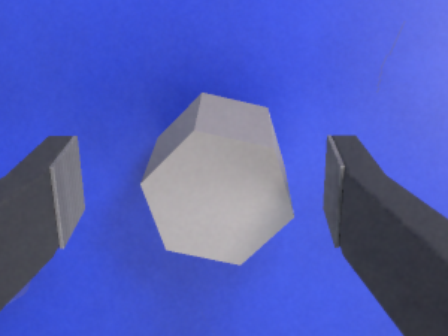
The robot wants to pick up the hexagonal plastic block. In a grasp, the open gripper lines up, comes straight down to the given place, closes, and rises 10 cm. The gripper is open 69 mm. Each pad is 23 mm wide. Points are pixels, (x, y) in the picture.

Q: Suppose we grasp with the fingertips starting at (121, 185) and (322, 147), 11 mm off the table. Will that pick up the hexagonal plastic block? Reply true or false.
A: true
